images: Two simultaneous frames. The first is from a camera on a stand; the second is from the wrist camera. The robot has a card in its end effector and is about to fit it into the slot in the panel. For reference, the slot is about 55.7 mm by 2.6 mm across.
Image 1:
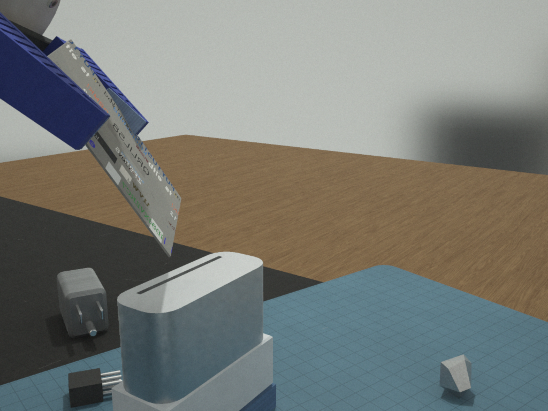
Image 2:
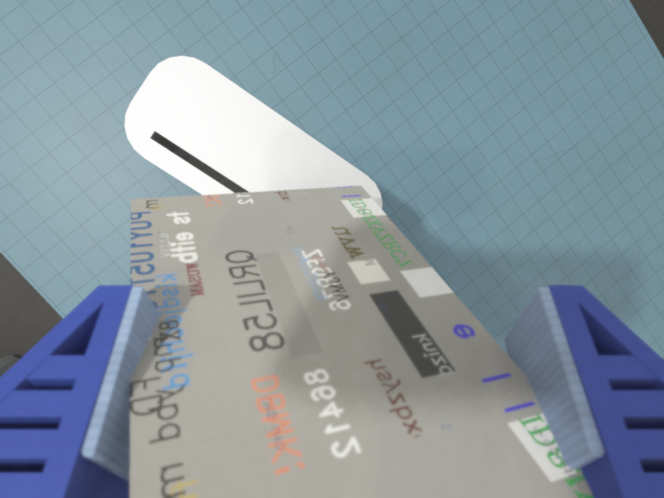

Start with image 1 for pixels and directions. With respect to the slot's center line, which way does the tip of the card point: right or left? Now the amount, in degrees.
Right, 30°

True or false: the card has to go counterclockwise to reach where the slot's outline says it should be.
False.

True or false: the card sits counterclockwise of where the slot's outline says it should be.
True.

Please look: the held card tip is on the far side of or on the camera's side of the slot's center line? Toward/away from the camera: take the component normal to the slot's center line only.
Camera's side

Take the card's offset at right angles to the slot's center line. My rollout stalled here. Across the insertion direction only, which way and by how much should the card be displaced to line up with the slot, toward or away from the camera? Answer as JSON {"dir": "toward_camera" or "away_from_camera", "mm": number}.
{"dir": "away_from_camera", "mm": 4.6}

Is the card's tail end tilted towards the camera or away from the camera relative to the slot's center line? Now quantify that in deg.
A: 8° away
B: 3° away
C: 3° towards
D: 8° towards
D

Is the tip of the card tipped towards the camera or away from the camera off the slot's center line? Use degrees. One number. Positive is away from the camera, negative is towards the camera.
8
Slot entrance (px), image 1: [182, 273]
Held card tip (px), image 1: [175, 225]
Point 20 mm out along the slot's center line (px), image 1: [181, 231]
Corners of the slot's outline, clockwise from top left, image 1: [135, 293], [218, 255], [222, 256], [140, 294]
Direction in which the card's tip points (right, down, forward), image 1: [0.47, 0.78, 0.42]
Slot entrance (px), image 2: [239, 190]
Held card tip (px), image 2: [255, 193]
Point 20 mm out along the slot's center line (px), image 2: [235, 187]
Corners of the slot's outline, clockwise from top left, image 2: [154, 130], [322, 239], [317, 246], [149, 138]
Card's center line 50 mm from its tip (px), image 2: [323, 342]
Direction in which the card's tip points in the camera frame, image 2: [-0.33, -0.55, 0.77]
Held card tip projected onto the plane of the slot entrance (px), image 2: [256, 195]
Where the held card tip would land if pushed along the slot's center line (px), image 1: [178, 277]
